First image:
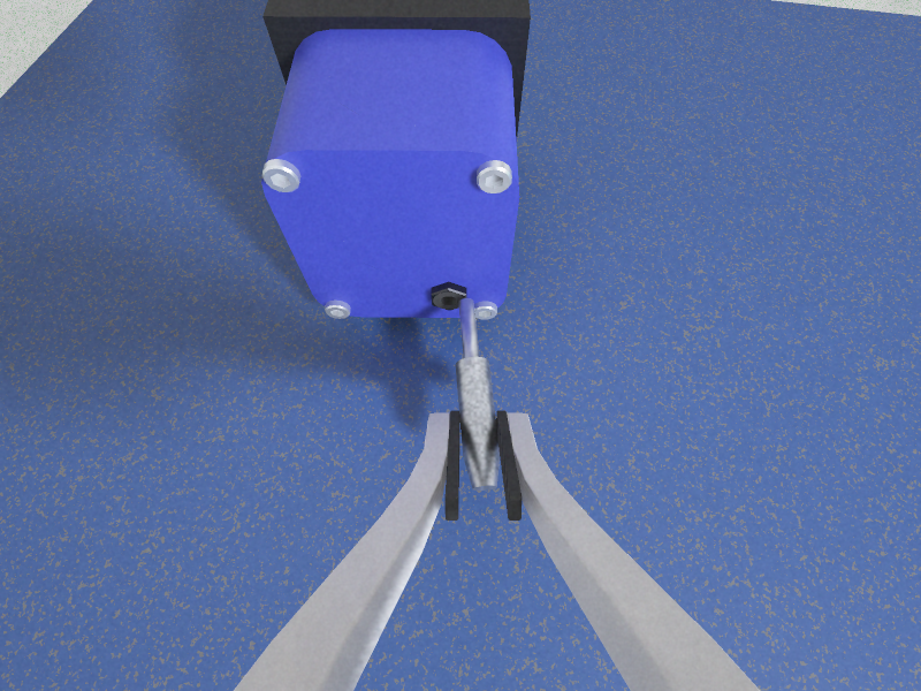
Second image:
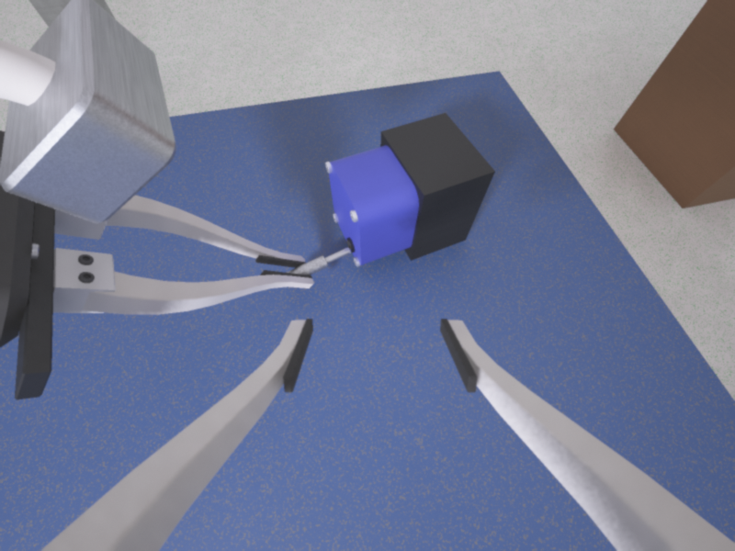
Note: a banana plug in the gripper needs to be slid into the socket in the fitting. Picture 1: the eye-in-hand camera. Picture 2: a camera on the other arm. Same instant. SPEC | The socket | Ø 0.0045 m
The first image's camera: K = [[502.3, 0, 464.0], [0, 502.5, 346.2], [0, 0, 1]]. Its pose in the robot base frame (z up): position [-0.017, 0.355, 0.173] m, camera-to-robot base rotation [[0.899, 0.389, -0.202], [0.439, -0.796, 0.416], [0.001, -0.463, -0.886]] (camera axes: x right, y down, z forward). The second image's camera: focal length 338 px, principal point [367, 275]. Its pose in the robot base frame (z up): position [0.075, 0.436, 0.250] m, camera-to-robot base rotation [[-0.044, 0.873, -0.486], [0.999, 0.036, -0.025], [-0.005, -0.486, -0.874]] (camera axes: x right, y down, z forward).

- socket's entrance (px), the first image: [449, 300]
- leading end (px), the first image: [465, 300]
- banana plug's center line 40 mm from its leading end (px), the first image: [481, 453]
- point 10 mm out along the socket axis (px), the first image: [448, 334]
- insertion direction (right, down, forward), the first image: [0.01, -0.89, 0.46]
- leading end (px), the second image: [350, 249]
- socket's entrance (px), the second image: [349, 245]
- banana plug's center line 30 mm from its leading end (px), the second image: [308, 269]
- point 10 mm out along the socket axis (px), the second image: [335, 250]
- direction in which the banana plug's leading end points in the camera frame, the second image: [0.88, -0.43, 0.20]
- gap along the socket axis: 1.0 mm
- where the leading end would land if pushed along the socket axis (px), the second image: [351, 249]
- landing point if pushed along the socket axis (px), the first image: [466, 297]
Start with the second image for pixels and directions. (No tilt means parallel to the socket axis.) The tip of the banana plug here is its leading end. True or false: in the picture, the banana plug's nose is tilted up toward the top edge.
True
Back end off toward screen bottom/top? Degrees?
Toward screen bottom, 5°
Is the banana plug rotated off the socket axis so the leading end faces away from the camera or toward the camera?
away
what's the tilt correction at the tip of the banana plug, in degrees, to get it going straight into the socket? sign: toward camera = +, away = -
+2°
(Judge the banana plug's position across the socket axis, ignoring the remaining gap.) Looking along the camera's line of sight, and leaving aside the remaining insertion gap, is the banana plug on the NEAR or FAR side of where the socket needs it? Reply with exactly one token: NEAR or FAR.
NEAR
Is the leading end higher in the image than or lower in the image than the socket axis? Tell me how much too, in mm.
lower, 2.7 mm
